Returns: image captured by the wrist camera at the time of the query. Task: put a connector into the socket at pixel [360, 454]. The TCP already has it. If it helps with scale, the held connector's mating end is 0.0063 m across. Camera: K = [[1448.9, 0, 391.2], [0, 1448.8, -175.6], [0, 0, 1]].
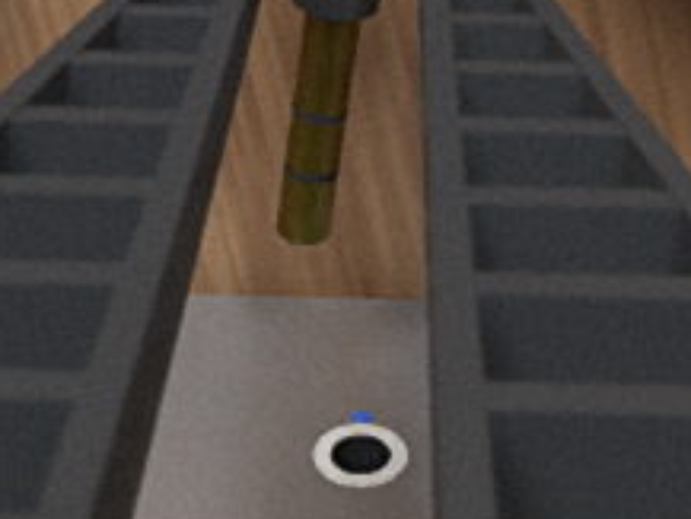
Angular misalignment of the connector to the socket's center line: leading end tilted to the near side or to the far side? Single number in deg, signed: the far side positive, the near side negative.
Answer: 3

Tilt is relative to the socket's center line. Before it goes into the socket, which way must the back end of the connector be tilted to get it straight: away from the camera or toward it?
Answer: The back end must be tilted 3° away from the camera.

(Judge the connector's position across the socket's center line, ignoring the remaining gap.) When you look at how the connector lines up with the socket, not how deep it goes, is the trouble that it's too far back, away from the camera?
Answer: Yes

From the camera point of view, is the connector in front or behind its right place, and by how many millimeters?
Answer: Behind, 12 mm
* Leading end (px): (301, 236)
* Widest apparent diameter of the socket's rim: 61 px
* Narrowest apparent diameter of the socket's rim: 41 px
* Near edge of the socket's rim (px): (360, 475)
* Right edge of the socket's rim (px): (391, 454)
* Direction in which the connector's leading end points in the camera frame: [-0.14, 0.95, 0.29]
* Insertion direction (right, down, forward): [-0.02, 0.97, 0.25]
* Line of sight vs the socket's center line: 52°
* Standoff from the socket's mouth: 20 mm
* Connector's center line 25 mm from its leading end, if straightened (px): (303, 35)
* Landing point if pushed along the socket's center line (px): (300, 388)
